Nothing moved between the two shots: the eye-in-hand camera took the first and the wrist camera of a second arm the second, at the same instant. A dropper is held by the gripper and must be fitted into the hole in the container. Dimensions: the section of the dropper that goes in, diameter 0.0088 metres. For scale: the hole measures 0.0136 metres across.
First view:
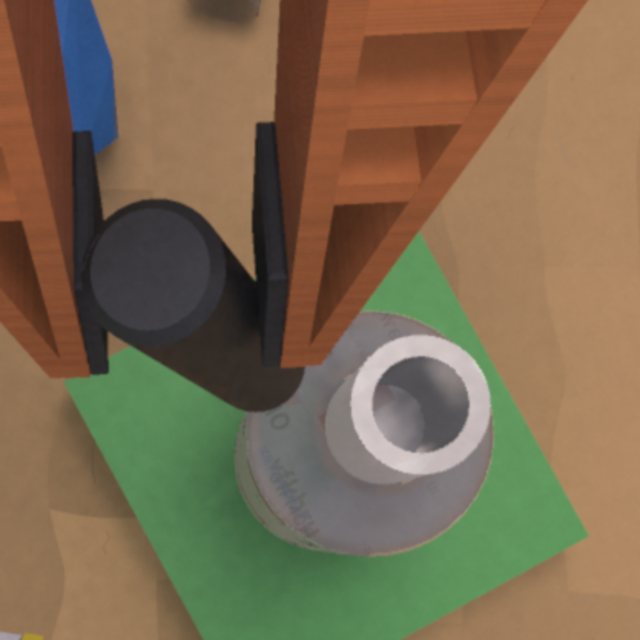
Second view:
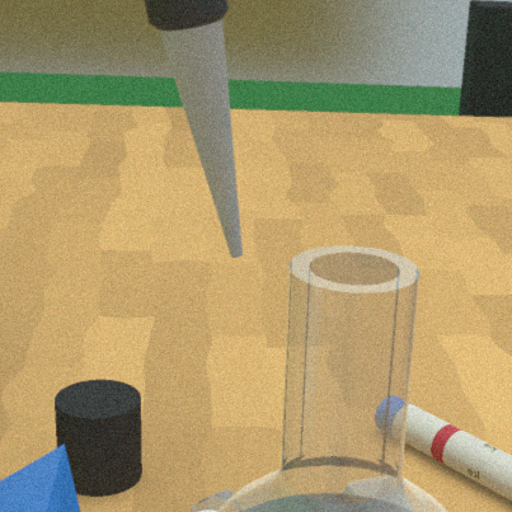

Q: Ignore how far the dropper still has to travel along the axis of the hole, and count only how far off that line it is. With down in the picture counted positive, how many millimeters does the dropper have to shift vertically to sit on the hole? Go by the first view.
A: 0.8 mm

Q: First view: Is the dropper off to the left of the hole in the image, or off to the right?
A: It's off to the left.

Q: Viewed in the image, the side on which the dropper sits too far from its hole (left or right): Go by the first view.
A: Left

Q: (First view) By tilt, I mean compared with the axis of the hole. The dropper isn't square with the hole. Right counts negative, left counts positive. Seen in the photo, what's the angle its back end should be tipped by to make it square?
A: -12°

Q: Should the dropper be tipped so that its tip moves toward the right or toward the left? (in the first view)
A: Its tip should move toward the left.
